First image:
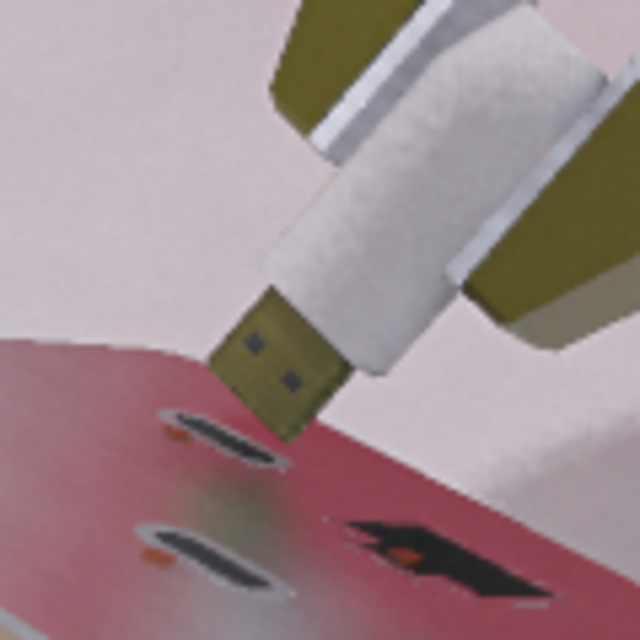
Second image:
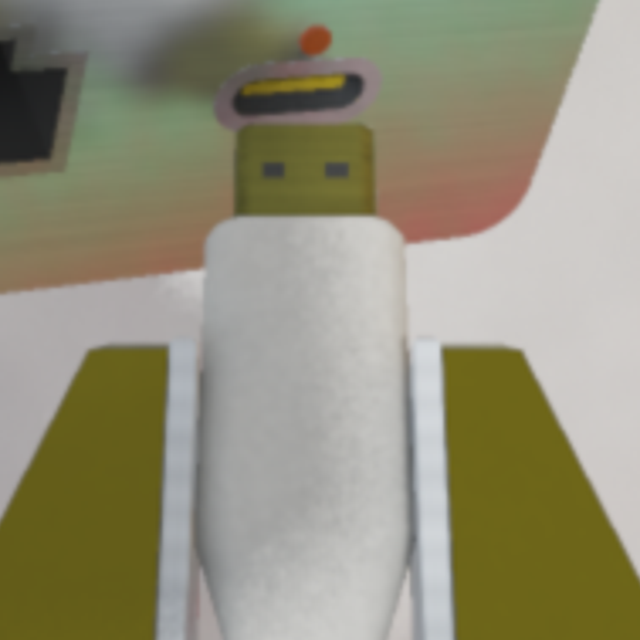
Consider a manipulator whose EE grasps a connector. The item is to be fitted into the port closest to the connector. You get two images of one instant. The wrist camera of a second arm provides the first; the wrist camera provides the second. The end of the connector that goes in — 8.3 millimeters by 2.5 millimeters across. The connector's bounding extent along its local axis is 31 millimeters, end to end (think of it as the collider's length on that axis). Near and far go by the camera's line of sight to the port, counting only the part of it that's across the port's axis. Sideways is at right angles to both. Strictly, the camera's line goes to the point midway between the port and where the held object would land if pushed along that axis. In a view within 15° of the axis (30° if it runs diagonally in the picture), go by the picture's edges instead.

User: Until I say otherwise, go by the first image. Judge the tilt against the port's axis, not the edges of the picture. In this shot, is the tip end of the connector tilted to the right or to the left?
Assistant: It's tilted to the left.
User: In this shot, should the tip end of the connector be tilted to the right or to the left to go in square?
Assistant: It should be tilted to the right.
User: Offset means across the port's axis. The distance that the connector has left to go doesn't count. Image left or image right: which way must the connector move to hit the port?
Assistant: Image left
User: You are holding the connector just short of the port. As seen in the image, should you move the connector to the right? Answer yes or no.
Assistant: No
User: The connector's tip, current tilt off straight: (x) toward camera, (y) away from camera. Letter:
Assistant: x
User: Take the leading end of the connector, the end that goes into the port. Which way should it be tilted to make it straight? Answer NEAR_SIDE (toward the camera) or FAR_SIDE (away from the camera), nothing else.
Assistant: FAR_SIDE
